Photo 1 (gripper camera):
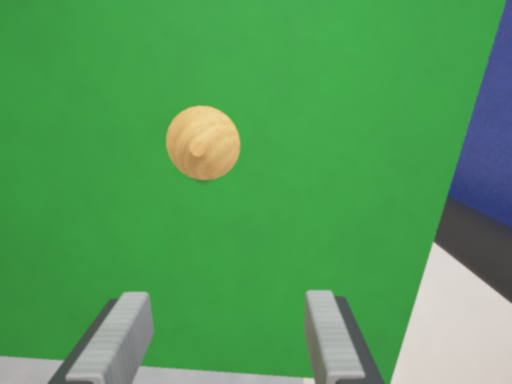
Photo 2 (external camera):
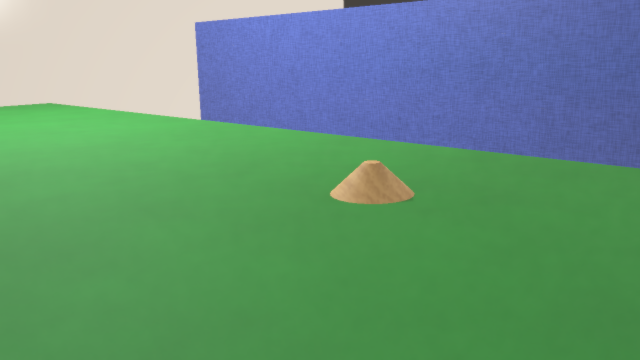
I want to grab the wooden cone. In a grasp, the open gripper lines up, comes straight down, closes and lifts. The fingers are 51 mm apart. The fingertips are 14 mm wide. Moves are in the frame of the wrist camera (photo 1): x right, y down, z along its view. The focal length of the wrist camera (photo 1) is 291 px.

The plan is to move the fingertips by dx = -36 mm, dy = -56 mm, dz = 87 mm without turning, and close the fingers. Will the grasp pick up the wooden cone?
No.
